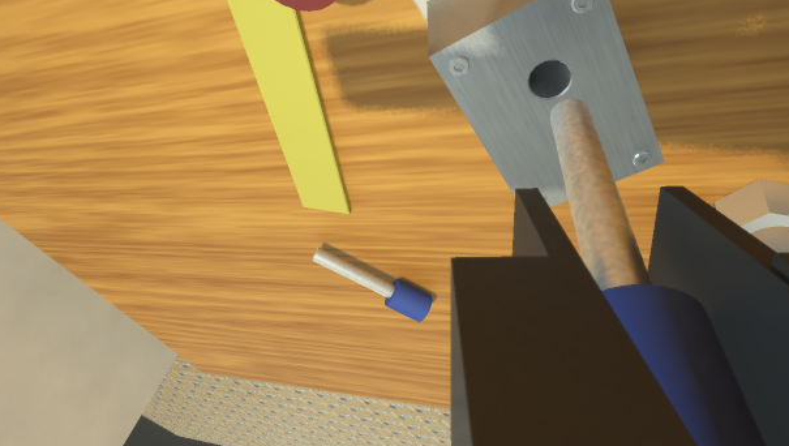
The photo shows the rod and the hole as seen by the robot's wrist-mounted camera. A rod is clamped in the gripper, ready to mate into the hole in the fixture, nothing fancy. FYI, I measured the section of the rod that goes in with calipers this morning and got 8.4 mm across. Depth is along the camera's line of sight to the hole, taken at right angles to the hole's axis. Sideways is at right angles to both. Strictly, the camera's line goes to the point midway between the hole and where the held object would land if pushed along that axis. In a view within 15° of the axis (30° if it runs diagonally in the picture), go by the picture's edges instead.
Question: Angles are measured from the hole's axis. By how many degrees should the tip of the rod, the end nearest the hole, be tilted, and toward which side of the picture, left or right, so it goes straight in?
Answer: 4.8° to the left
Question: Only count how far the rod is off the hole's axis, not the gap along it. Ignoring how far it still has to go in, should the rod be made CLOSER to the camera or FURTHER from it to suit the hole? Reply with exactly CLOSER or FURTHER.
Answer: FURTHER
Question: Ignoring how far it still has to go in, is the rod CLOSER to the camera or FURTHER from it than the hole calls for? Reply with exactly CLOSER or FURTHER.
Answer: CLOSER
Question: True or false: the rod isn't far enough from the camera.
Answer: True
